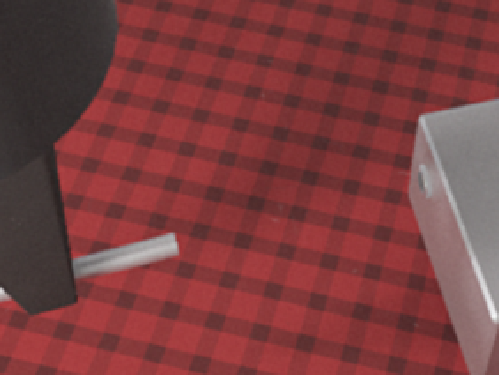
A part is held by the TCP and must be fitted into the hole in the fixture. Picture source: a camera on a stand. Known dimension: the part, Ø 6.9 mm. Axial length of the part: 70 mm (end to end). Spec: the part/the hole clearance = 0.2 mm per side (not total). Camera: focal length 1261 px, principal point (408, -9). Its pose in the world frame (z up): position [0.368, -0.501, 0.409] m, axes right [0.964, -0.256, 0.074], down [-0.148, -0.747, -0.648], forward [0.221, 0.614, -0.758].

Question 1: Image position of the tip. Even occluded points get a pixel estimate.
(176, 244)
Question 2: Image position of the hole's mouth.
(420, 182)
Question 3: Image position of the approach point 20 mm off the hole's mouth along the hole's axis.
(359, 195)
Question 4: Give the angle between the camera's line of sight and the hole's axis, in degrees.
77°
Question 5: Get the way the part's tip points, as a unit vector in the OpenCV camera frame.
[0.96, -0.22, 0.18]
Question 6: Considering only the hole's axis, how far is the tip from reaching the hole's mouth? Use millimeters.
78 mm
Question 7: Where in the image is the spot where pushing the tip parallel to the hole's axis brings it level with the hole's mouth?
(422, 189)
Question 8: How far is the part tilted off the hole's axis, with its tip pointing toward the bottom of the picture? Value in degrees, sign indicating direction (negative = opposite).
-2
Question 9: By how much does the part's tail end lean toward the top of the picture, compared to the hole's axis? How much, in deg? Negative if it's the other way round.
-2
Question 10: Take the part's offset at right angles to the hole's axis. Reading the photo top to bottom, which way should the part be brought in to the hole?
Toward the top
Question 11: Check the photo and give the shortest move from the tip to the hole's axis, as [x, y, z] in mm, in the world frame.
[-0.1, 2.0, 1.0]
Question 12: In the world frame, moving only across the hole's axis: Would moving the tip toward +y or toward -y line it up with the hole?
+y
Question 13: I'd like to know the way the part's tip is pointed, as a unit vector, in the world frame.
[1.00, 0.03, 0.08]
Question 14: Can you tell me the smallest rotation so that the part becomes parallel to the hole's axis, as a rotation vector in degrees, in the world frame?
[0, 5, 0]
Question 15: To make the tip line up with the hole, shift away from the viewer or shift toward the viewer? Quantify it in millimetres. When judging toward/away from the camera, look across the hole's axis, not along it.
Unclear from this view: somewhere between 4 mm toward and 7 mm away. I'd look again from closer, or from another side.
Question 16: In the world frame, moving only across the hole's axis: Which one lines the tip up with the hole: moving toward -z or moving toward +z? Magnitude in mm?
+z, 1 mm
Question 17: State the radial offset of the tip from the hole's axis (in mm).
2 mm
